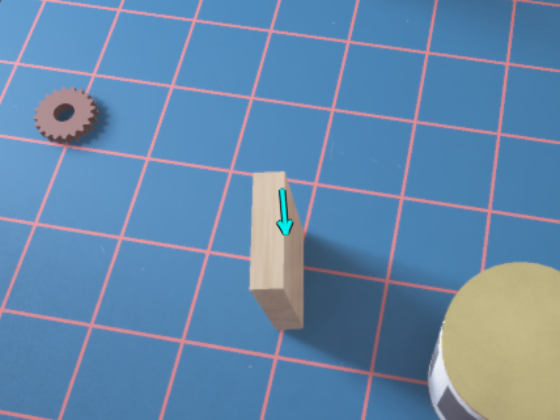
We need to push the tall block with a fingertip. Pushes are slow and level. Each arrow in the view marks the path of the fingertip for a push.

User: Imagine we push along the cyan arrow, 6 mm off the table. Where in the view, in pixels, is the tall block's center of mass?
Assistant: (280, 256)

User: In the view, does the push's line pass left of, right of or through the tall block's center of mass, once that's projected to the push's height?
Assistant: Through it

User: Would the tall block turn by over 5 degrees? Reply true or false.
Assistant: false
